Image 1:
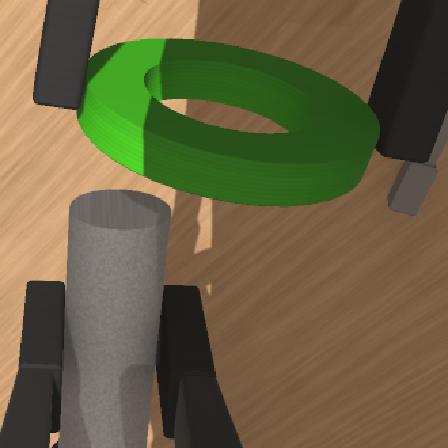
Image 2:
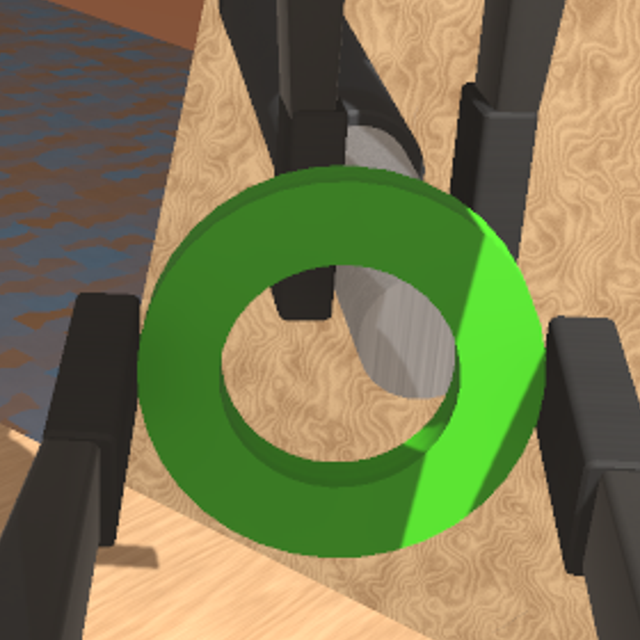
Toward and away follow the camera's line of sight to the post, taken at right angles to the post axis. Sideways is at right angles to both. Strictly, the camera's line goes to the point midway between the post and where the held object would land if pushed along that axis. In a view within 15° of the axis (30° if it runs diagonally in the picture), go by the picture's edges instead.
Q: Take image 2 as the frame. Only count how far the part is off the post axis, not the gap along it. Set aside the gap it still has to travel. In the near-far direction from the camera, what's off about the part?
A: It's too near the camera.
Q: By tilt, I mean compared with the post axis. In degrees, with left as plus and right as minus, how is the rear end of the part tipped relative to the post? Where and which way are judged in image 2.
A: +5°
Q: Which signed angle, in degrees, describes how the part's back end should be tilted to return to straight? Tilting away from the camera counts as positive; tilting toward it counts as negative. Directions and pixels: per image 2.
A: +8°
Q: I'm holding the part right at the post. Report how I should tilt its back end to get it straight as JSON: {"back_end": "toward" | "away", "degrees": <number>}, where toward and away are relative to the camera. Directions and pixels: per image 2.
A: {"back_end": "away", "degrees": 8}
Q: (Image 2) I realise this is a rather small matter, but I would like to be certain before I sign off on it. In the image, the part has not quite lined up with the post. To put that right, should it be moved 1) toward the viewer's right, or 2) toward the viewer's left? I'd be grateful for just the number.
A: 1
